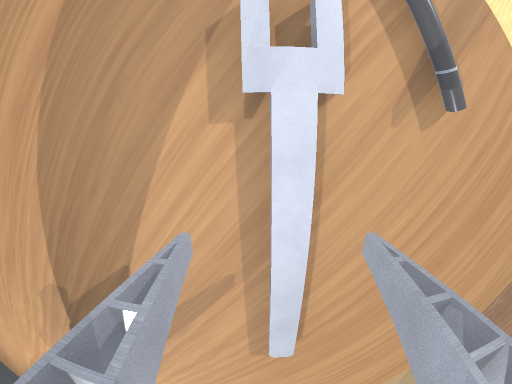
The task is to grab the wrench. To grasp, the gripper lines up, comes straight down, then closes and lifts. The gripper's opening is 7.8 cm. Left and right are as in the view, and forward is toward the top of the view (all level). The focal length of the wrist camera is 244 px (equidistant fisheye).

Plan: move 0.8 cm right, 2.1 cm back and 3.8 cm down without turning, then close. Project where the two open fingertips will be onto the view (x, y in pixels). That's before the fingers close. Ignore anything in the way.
(223, 236) and (347, 235)

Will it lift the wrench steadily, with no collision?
Yes.
